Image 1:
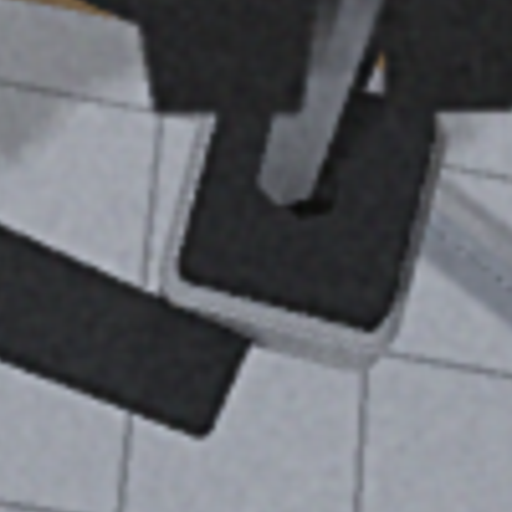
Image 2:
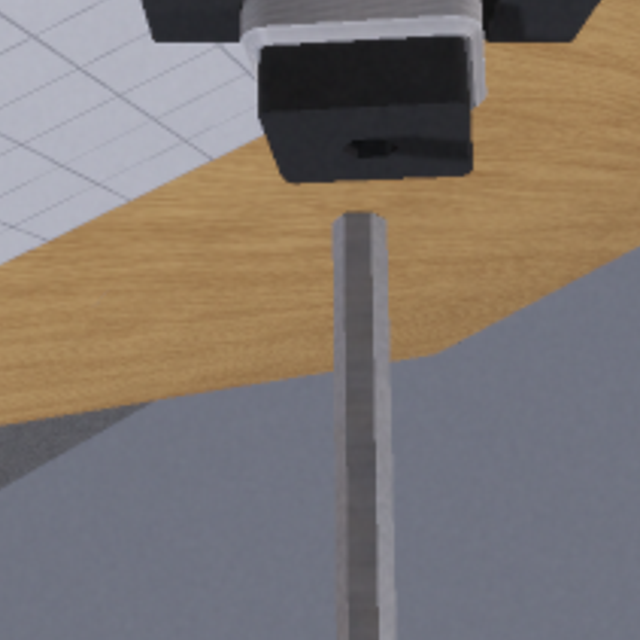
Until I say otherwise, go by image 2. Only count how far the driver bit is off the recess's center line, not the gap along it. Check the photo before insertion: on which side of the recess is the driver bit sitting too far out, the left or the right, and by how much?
The left, 1 mm
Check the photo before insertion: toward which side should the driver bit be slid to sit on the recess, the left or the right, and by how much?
The right, 1 mm
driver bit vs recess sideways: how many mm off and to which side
1 mm, left
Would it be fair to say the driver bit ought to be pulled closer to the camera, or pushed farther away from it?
pushed
